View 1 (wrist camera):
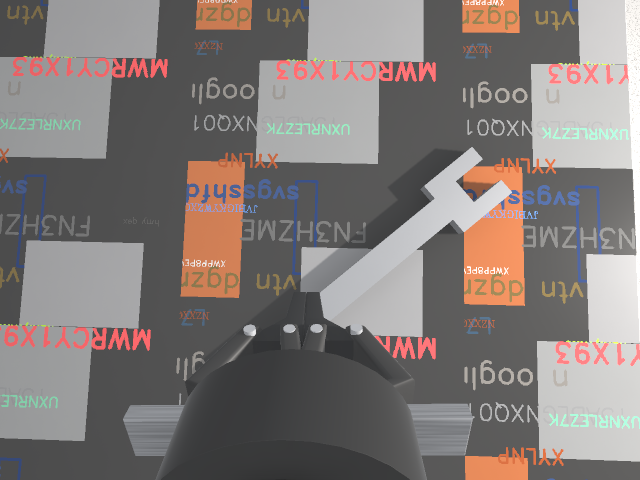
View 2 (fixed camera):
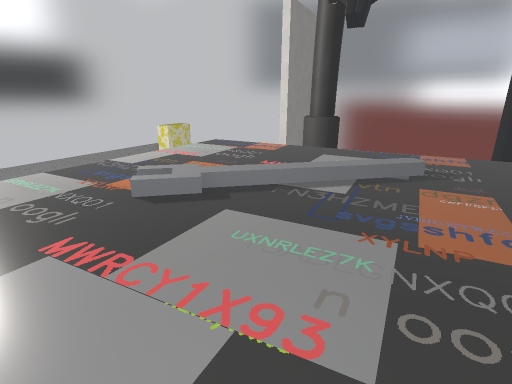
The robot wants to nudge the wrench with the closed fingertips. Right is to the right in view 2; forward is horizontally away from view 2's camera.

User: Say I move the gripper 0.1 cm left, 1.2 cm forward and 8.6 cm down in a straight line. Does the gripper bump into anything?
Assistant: No
